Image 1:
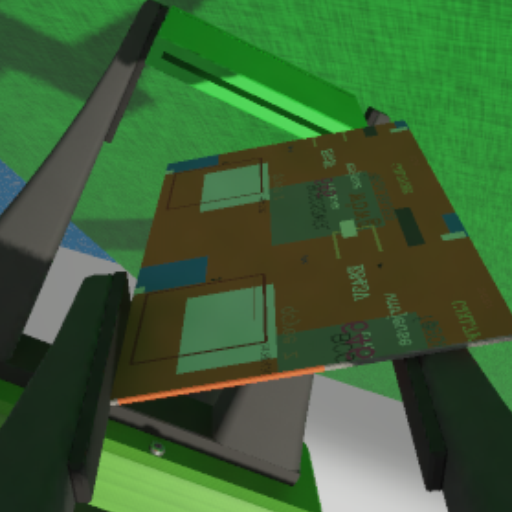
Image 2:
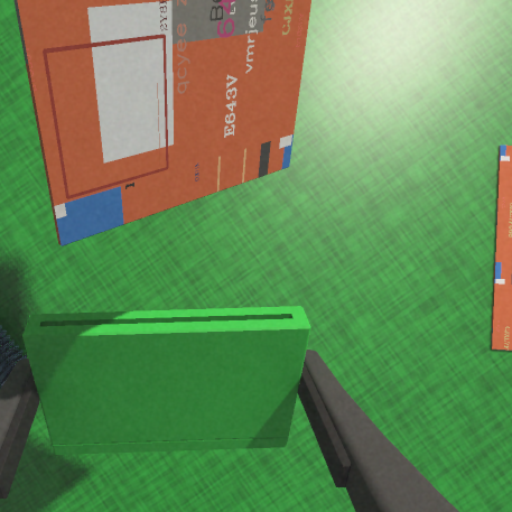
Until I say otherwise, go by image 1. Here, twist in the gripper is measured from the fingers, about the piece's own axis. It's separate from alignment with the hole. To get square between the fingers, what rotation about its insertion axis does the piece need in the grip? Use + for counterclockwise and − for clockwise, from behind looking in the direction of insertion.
-10°
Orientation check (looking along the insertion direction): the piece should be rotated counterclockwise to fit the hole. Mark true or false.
False
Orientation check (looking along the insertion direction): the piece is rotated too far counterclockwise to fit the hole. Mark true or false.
True
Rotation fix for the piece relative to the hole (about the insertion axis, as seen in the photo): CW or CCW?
CW
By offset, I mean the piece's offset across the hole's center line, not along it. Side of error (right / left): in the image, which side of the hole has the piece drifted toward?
Right
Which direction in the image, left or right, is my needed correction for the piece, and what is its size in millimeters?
Left, 5 mm
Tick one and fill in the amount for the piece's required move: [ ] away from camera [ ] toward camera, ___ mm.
Toward camera, 2 mm
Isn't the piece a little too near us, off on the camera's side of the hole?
No
